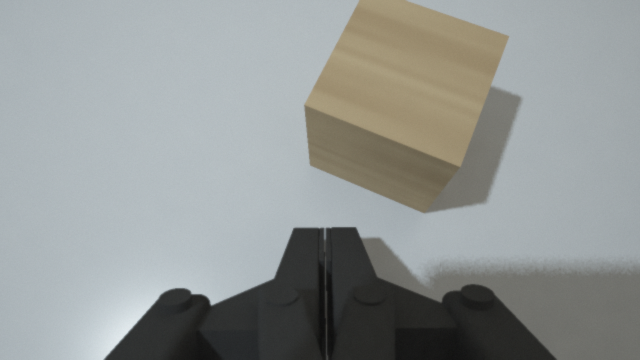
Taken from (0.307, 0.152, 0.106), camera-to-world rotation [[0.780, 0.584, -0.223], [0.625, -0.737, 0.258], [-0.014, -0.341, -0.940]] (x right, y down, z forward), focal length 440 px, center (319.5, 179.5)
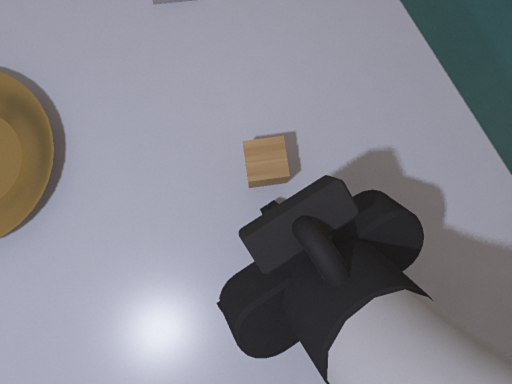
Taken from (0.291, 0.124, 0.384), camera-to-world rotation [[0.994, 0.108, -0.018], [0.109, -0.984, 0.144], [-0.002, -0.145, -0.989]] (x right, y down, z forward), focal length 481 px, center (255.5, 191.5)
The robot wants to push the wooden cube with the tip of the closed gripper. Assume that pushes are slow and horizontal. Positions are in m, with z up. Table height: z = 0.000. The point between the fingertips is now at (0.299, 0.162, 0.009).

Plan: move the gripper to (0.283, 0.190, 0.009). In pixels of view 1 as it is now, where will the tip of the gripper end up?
(344, 141)

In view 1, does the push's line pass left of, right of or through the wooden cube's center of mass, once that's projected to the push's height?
Left of it

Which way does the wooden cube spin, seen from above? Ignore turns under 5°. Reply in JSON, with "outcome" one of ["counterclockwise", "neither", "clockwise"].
{"outcome": "clockwise"}
